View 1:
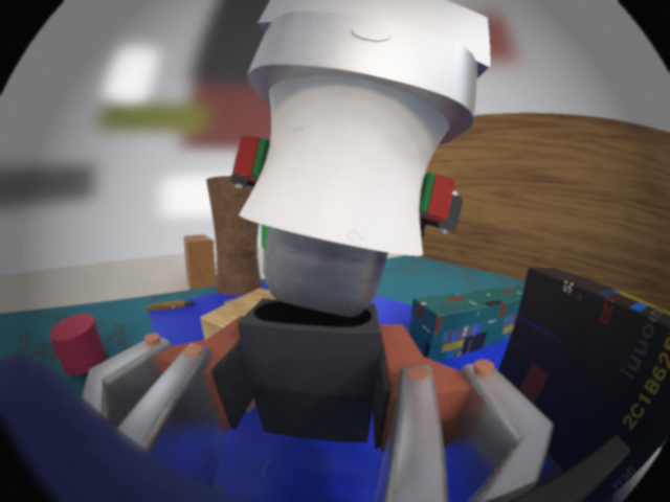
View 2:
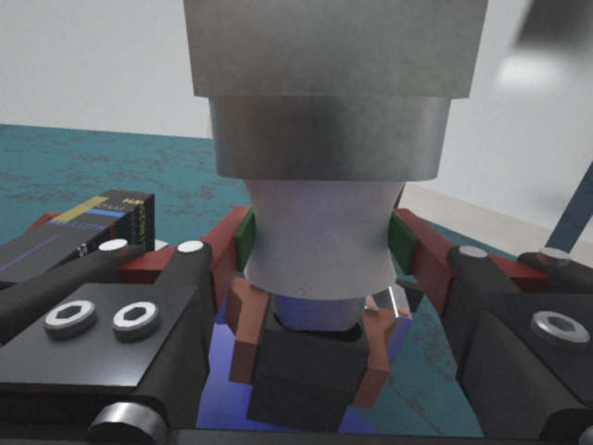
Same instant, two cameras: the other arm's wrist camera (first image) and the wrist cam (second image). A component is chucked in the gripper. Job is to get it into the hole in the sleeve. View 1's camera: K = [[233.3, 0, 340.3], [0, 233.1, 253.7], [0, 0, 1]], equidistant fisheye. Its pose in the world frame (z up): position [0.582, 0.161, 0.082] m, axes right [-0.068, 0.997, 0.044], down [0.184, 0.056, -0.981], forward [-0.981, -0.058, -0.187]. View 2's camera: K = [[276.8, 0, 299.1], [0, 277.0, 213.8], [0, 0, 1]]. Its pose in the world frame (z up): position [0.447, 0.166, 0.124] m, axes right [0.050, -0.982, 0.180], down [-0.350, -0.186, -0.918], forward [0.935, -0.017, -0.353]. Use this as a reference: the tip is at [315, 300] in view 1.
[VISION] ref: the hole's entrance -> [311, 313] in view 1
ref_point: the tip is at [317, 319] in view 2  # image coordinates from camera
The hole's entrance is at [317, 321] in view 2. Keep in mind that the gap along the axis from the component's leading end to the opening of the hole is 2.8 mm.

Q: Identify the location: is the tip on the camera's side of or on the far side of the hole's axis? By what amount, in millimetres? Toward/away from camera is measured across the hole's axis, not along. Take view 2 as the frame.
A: 2 mm to the camera's side
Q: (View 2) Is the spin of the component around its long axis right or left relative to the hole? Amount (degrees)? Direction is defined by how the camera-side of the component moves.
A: 1 degree right
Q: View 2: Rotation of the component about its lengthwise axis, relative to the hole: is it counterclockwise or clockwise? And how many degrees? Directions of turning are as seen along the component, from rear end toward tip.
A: 1 degree counterclockwise
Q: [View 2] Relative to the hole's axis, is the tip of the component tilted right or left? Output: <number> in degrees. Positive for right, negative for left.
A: 12
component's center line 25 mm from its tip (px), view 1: [334, 208]
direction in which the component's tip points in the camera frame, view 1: [-0.22, 0.96, 0.20]
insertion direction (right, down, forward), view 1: [-0.01, 0.98, 0.18]
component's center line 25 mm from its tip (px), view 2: [320, 254]
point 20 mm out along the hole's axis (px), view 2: [332, 274]
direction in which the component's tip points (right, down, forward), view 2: [-0.01, 0.94, 0.35]
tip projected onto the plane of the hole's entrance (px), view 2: [315, 325]
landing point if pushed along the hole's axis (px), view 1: [315, 310]
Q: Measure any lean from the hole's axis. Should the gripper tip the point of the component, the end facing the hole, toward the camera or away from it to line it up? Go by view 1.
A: Toward the camera
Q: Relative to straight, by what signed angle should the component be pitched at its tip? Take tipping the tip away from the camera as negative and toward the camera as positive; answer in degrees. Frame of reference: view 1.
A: +3°
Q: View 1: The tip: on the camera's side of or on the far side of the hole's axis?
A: far side
